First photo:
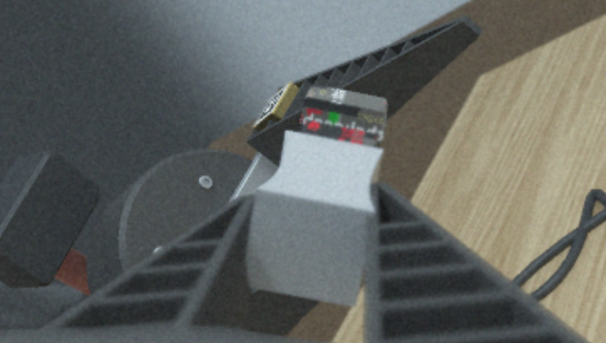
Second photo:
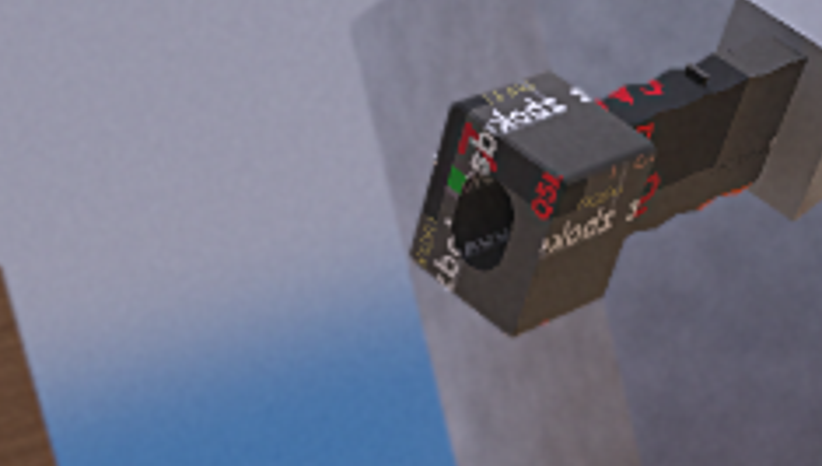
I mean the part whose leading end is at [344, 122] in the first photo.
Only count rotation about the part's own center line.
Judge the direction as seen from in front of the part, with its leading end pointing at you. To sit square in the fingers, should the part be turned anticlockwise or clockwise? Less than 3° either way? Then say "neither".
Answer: clockwise
